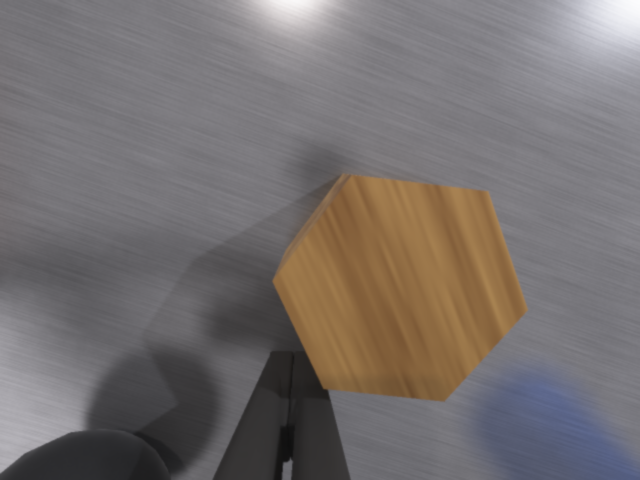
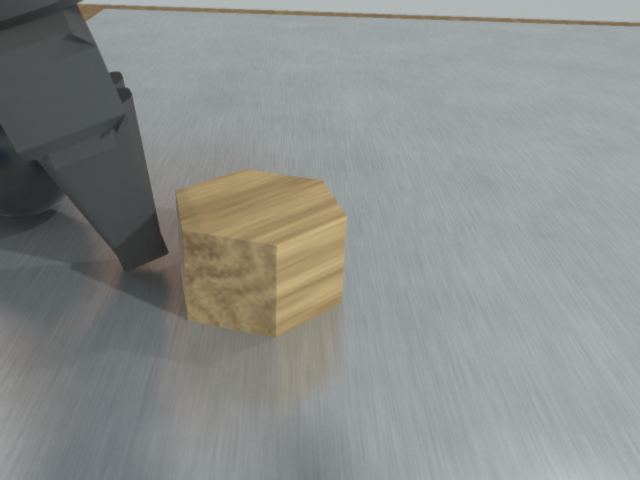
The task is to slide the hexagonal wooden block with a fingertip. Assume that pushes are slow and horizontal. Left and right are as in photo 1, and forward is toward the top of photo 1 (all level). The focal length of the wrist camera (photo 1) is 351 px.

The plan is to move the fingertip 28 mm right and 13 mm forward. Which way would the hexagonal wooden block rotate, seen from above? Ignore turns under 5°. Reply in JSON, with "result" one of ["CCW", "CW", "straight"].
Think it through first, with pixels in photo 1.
The push goes from (294, 368) to (372, 336).
In photo 1, it goes mostly right.
The center of mass is at (387, 274). Projected to the push's height, it's at (381, 264).
The push's line passes below the center of mass.
Pushing right, below the center of mass, turns it counterclockwise.
Answer: {"result": "CCW"}

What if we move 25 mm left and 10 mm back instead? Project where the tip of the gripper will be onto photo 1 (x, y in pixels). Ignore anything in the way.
(228, 393)
